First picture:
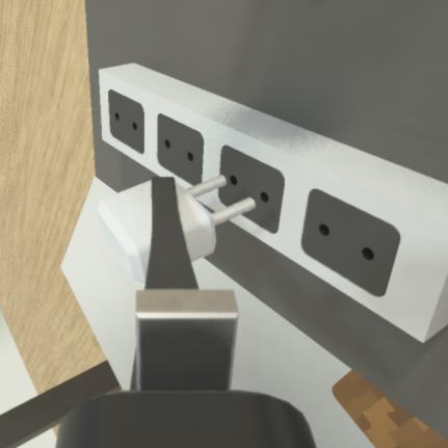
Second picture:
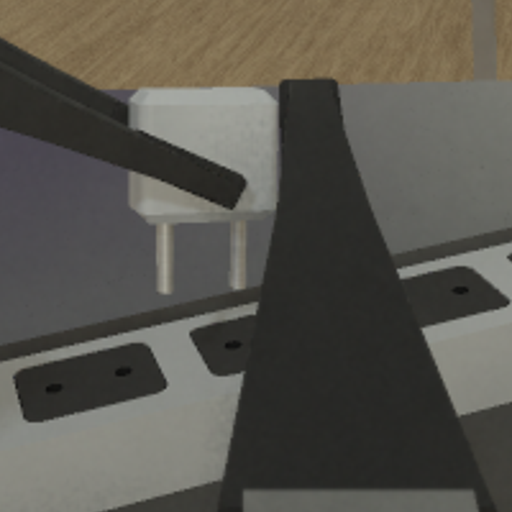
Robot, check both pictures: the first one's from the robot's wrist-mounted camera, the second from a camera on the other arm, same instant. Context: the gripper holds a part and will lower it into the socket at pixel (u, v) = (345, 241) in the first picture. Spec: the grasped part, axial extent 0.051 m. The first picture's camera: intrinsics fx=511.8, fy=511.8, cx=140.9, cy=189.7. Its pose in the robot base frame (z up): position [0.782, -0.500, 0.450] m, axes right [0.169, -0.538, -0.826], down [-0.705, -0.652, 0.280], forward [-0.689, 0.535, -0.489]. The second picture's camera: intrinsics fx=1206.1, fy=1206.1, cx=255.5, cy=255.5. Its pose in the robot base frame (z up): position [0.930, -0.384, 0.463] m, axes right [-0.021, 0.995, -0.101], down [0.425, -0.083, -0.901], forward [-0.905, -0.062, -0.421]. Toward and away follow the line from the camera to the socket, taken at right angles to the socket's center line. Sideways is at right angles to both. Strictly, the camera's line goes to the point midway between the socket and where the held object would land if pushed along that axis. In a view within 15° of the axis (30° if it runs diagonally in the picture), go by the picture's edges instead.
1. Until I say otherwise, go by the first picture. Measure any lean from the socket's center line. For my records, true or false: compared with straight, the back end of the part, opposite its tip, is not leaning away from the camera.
False
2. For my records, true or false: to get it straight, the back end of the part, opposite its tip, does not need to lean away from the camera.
True
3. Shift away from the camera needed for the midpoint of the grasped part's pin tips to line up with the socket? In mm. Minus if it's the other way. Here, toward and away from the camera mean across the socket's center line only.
-11
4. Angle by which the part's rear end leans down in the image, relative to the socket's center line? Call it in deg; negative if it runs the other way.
0
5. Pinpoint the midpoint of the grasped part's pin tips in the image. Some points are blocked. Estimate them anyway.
(238, 190)
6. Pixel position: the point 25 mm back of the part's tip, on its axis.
(179, 215)
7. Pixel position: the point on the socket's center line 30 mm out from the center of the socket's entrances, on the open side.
(289, 270)
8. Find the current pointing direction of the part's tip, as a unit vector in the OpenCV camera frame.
[0.90, -0.36, 0.26]
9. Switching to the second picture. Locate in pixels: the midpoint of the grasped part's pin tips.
(202, 291)
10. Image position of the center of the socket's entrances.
(89, 380)
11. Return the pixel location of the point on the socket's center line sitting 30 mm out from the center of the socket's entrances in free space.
(70, 280)
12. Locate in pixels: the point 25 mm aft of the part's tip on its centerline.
(202, 193)
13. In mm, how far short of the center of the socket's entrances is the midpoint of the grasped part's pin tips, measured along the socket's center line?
27 mm
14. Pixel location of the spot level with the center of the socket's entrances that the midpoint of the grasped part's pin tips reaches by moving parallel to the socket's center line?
(214, 381)
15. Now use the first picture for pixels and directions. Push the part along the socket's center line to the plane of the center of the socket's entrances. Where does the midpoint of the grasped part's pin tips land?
(287, 171)
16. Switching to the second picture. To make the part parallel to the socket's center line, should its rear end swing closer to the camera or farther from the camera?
Closer
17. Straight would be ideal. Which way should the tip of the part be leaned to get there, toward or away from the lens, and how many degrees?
Away from the lens, 12°
